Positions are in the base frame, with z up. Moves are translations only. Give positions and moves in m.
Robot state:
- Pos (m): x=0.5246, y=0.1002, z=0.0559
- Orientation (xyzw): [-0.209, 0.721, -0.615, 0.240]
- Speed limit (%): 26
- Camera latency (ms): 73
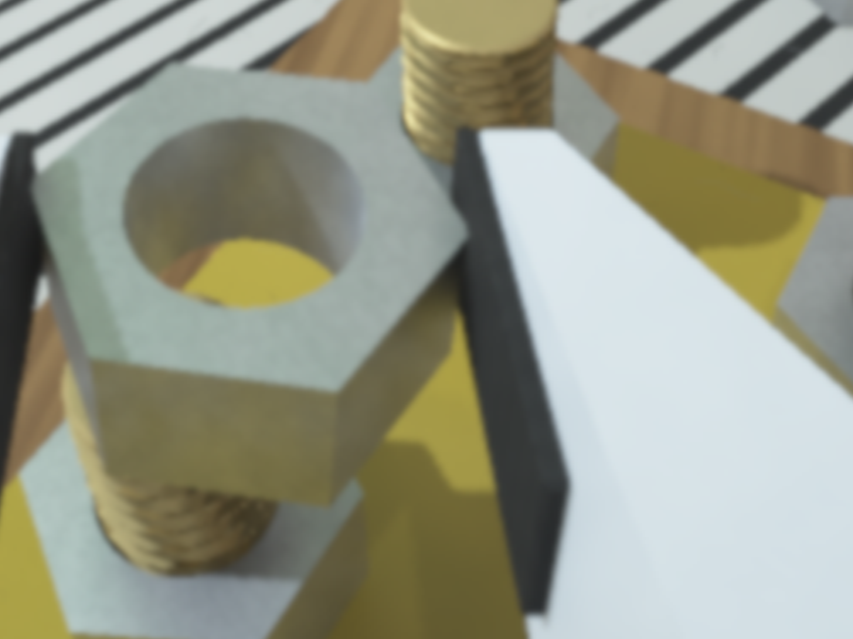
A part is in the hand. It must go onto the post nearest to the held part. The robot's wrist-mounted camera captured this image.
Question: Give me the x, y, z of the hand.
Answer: x=0.5246, y=0.1002, z=0.0559
